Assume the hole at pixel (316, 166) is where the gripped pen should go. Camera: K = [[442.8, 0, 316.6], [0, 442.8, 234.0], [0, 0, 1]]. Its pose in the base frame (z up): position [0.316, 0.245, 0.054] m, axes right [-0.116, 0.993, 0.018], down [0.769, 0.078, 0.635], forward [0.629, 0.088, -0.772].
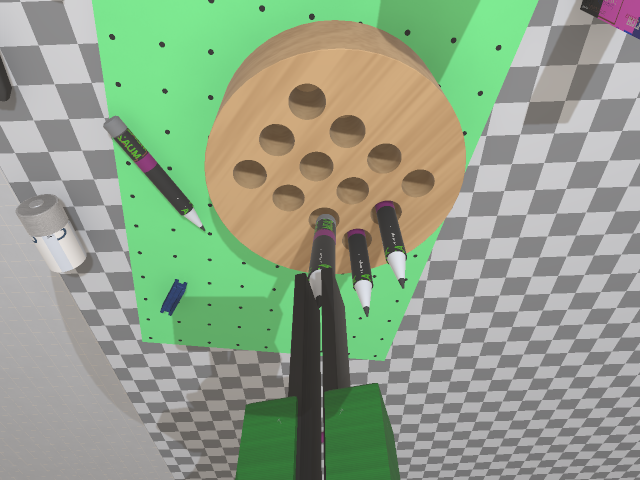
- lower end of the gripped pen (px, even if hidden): (325, 222)
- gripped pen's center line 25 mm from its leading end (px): (324, 238)
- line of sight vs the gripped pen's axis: 18°
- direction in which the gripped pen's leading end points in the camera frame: [0.04, -0.33, 0.94]
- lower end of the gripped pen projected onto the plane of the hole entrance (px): (325, 207)

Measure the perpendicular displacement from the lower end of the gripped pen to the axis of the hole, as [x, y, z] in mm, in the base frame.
[-26.3, -8.0, 0.0]

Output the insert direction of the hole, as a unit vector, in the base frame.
[0.00, 0.00, -1.00]

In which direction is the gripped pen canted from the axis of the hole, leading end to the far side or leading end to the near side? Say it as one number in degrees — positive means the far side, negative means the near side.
20

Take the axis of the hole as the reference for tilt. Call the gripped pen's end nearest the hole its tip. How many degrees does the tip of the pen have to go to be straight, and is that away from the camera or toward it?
20°, toward the camera

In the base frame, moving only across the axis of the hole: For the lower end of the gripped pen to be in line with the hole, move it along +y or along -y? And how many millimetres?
8.0 mm -y

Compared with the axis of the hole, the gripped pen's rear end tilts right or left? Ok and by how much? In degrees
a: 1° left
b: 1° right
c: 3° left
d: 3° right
c

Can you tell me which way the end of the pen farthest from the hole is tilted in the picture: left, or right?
Left

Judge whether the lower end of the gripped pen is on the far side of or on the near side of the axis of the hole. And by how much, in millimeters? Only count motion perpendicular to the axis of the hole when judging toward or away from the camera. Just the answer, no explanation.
27.3 mm to the far side

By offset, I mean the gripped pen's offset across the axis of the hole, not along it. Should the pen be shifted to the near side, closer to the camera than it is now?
Yes
